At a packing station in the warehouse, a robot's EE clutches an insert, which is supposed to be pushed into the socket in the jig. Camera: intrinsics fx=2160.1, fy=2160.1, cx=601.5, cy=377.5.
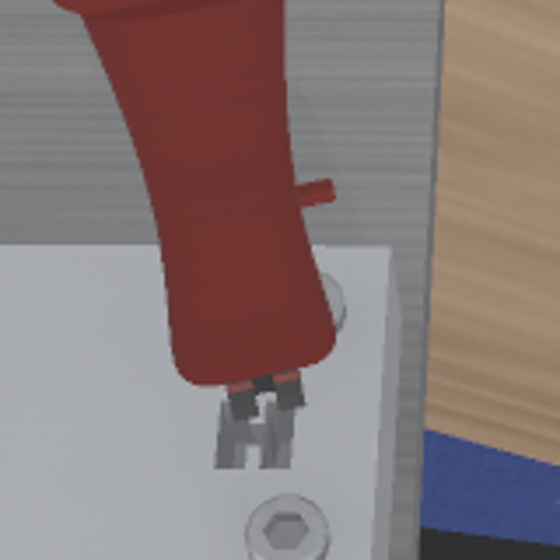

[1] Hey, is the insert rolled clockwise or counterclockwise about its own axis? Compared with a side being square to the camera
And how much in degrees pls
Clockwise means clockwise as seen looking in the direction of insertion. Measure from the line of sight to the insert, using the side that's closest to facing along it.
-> counterclockwise, 0.9 degrees

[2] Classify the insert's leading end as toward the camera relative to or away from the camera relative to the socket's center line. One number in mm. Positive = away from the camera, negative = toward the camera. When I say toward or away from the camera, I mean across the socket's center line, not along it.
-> 1

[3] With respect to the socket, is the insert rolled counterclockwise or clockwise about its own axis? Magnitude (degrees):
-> counterclockwise, 15.5 degrees

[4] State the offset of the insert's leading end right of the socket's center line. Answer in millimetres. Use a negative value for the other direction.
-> 1

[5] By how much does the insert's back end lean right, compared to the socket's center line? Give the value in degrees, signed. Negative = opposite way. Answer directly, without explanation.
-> 2.4

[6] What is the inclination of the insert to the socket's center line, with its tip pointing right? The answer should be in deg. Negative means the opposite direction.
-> -2.4
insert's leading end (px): (263,384)
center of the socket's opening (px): (255,434)
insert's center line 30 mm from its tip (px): (209,123)
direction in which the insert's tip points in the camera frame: [-0.04, 0.47, 0.88]
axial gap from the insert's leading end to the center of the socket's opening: 5 mm
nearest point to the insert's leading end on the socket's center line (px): (243,398)
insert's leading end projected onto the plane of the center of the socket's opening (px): (274,421)
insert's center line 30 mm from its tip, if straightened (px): (185,122)
